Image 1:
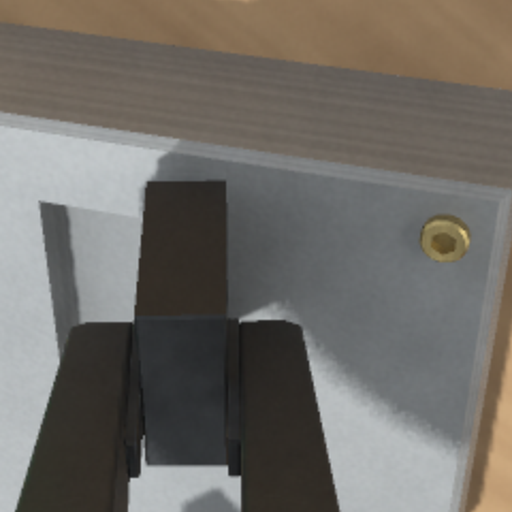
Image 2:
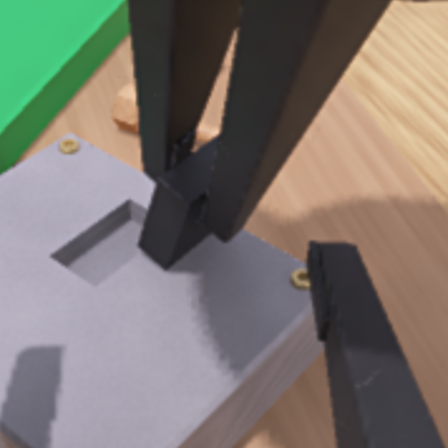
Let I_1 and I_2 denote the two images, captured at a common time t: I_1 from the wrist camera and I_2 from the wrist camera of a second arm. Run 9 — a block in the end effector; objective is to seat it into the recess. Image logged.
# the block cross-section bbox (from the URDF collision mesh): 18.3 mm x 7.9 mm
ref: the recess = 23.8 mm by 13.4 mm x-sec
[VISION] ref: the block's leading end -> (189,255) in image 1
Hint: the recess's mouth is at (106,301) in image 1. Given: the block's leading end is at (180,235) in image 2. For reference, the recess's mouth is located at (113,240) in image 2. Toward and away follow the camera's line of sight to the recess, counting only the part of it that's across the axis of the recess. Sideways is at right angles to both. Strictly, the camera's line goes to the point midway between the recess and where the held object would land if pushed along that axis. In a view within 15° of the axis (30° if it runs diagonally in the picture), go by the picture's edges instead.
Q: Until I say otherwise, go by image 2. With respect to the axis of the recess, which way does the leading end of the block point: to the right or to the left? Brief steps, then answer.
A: Leading end at (180,235)
20 mm back along its center line: (203,173)
If it were straight, that would be at (180,156)
The difference has a component of 21.9 px to the right
At about 5.36 px/mm, that's 21.9 / 5.36 = 4.1 mm
Its tail end leans asin(4.1 / 20) = 12° that way, so its leading end points to the left
Answer: Left

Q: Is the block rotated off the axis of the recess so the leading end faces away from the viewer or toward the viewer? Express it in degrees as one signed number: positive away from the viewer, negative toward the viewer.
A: +13

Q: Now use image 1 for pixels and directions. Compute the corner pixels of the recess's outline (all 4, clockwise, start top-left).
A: (38,200), (157,220), (167,393), (61,372)

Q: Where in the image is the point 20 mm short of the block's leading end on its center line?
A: (184,382)

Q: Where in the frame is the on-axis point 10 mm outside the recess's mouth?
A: (71,356)

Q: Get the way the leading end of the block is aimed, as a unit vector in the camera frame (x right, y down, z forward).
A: [-0.01, -0.67, 0.74]

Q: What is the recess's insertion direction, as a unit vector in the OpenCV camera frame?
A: [0.29, -0.63, 0.72]

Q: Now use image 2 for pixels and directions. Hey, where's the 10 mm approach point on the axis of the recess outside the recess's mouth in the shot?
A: (109,203)

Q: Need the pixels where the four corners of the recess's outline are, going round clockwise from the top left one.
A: (48,256), (129,198), (175,225), (95,287)

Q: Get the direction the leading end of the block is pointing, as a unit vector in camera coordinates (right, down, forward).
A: [-0.22, 0.50, 0.84]

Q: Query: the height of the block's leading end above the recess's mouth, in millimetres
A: 1.4 mm

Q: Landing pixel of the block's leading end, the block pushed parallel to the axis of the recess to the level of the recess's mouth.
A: (180,240)

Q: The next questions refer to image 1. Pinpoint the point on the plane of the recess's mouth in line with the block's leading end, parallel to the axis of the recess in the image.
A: (193,248)

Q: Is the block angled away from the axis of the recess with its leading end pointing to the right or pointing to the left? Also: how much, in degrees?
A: Left, 16°

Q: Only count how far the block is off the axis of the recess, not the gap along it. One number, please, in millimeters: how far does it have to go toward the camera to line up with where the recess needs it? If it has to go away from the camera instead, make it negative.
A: -13.1 mm

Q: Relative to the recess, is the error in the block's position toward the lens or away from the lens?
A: Toward the lens
